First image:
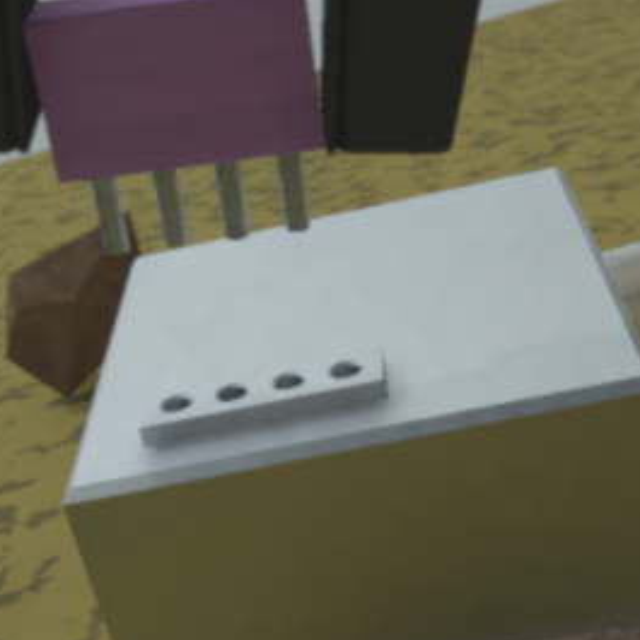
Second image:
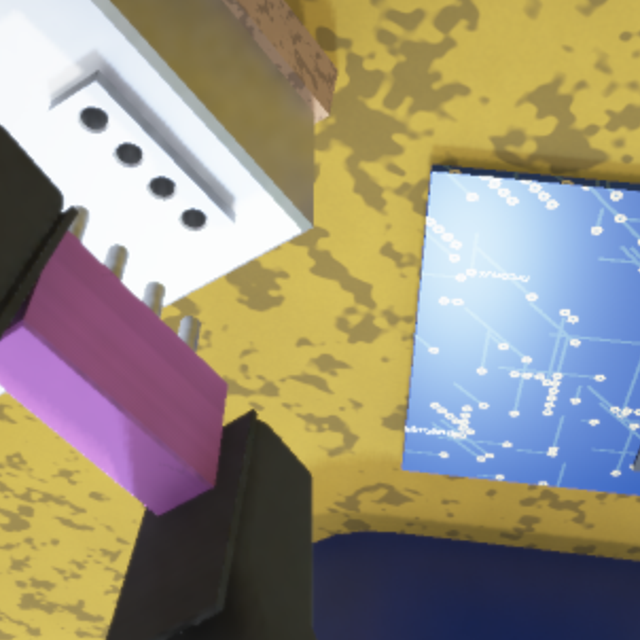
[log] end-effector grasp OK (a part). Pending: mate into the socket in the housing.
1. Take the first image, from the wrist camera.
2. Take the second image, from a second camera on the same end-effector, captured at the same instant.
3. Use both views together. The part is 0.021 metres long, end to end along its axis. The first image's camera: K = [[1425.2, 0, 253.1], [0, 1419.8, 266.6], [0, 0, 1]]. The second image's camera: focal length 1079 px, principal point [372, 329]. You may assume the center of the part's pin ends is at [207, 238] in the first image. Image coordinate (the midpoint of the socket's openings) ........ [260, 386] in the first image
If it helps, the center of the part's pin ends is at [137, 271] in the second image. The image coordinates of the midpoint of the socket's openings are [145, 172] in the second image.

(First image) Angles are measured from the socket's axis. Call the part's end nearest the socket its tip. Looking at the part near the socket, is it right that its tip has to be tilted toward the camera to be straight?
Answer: Yes

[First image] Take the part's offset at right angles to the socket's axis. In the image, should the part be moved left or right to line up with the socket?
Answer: Right

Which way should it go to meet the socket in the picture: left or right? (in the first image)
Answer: Right

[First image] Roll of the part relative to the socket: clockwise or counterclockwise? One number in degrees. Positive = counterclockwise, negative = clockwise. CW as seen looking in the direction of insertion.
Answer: 2

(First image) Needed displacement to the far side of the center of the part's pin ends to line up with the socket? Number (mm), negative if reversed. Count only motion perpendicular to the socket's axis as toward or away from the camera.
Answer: 0.3
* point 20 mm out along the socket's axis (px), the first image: [201, 177]
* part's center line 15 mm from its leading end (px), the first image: [178, 68]
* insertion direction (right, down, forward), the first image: [0.24, 0.89, 0.38]
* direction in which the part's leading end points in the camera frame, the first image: [0.14, 0.89, 0.44]
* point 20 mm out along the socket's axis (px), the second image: [120, 307]
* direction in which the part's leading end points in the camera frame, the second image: [-0.02, -0.62, 0.79]
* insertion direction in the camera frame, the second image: [-0.03, -0.71, 0.71]
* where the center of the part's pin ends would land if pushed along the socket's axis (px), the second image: [154, 175]
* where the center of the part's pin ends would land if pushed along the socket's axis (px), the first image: [251, 390]
